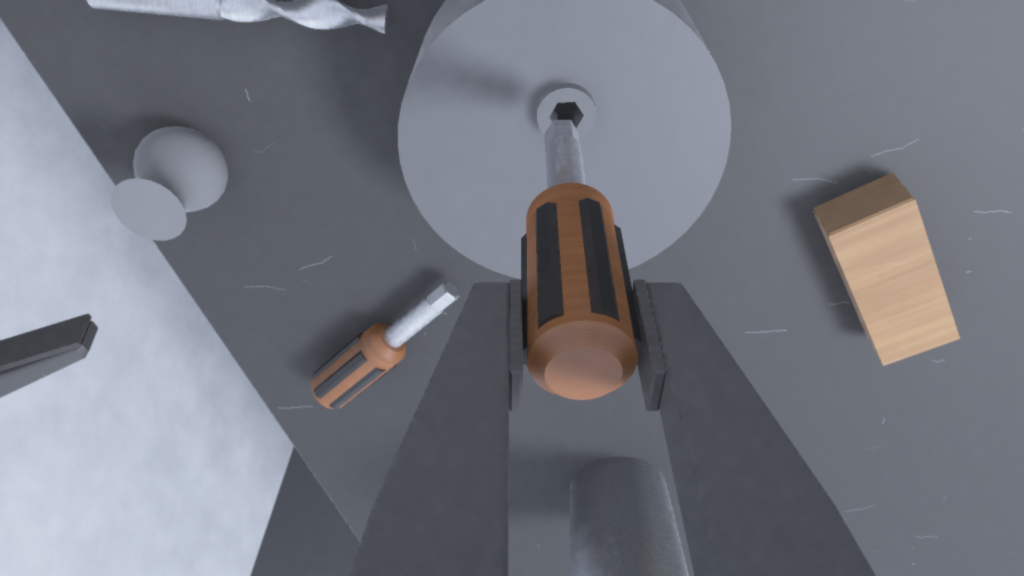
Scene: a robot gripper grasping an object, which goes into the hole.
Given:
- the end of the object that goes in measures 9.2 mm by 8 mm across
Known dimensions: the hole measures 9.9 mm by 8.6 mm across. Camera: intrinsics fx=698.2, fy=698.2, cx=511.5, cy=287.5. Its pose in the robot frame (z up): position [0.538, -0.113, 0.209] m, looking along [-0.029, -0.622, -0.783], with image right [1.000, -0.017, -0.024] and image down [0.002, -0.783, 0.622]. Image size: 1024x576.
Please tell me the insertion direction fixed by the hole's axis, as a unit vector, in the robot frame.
[0.00, 0.00, -1.00]
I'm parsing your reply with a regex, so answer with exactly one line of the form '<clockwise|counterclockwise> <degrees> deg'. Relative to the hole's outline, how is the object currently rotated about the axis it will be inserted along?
clockwise 4 deg
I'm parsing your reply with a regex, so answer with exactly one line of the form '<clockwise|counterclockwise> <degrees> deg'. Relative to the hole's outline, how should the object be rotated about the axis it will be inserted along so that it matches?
counterclockwise 4 deg
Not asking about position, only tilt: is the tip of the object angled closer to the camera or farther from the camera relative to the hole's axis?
Closer
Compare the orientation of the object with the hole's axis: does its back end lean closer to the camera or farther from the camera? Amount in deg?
Farther, 2°
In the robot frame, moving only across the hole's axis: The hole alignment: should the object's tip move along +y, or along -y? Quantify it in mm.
-y, 1.7 mm
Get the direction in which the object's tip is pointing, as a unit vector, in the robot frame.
[-0.01, 0.03, -1.00]
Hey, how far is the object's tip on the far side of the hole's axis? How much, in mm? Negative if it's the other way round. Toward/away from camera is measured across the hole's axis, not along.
-1.9
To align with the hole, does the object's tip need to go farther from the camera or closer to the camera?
Farther
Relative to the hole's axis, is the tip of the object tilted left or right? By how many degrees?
Left, 1°
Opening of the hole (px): [566, 116]
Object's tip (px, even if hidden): [561, 132]
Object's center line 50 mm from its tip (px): [571, 243]
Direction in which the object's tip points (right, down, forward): [0.01, -0.64, 0.77]
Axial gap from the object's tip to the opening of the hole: 13.8 mm
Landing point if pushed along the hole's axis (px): [559, 110]
